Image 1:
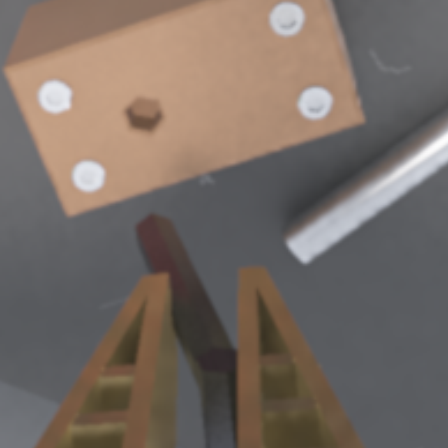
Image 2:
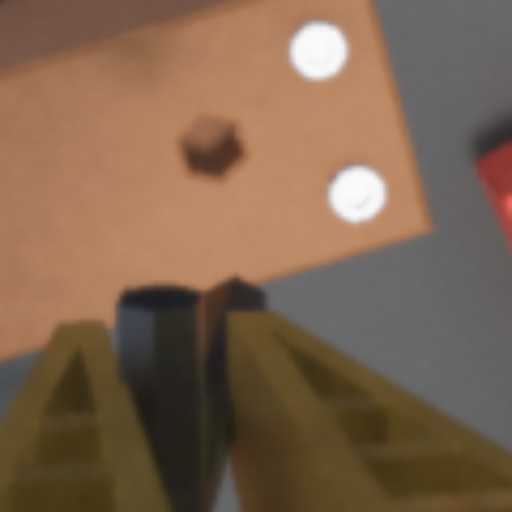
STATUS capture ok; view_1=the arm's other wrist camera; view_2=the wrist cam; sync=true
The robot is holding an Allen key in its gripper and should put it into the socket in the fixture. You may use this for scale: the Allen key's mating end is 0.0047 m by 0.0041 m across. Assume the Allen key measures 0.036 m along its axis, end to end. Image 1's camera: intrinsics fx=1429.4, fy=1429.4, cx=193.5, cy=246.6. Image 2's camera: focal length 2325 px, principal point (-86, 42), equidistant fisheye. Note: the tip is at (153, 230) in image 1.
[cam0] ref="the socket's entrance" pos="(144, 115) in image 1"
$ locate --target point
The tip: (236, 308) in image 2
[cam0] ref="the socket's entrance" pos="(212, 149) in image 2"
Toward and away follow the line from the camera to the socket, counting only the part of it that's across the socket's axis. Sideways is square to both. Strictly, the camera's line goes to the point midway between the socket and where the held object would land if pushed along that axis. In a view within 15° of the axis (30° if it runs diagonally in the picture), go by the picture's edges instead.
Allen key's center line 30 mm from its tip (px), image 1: (213, 362)
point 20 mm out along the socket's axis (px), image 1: (136, 174)
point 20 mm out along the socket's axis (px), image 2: (245, 217)
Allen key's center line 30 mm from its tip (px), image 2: (175, 487)
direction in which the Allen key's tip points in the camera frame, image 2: [0.24, -0.21, 0.95]
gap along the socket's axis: 37.8 mm
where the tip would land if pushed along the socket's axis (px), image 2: (175, 160)
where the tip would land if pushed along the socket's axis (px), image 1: (165, 108)
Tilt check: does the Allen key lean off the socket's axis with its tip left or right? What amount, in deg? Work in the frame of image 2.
right, 12°
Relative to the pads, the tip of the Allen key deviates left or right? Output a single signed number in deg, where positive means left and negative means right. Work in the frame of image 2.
-13
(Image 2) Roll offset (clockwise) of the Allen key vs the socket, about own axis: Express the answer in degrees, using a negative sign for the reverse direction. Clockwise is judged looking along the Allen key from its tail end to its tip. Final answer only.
14
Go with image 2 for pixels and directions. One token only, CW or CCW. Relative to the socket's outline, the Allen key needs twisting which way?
CCW
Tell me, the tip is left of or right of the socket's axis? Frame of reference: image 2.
left
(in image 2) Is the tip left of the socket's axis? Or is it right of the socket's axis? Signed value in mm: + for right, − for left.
-3.1
